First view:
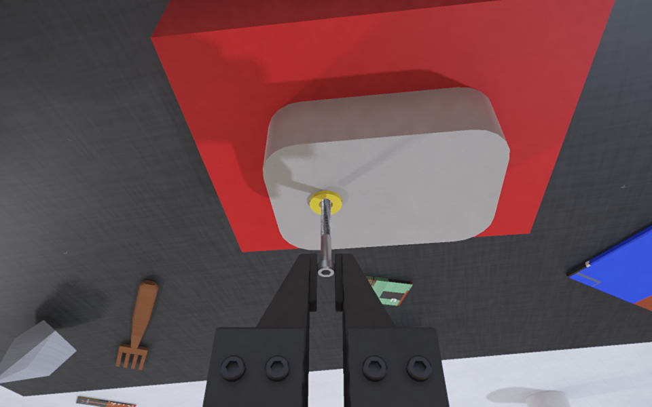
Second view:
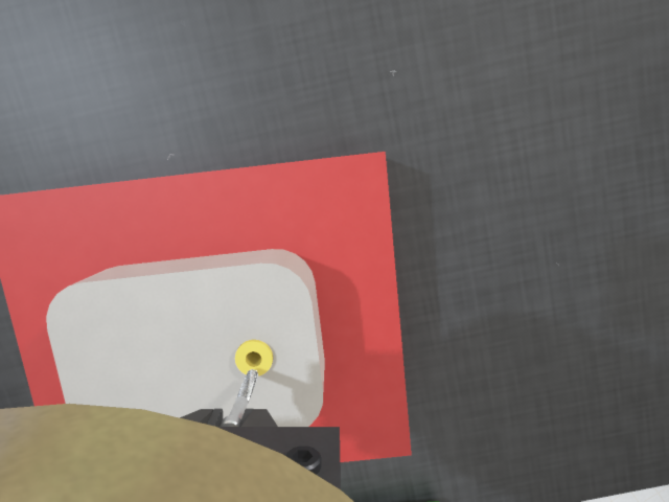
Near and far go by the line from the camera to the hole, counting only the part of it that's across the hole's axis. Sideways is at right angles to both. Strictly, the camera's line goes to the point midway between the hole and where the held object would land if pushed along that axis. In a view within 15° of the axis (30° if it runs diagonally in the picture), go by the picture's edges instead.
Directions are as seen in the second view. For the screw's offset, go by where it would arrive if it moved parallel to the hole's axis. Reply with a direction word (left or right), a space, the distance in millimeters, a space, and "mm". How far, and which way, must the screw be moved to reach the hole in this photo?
left 1.2 mm
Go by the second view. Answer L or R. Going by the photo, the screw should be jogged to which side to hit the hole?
L
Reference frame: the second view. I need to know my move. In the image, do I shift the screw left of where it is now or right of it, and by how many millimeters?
Left of it, 1.2 mm
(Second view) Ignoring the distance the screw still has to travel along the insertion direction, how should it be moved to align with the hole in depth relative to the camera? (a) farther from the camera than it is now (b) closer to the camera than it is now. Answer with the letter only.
b
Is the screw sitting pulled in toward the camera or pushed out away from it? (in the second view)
Pushed out away from the camera, 3.1 mm.
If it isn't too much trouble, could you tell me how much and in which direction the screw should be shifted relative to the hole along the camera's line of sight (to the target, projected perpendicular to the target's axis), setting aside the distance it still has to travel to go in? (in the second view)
3.1 mm toward the camera
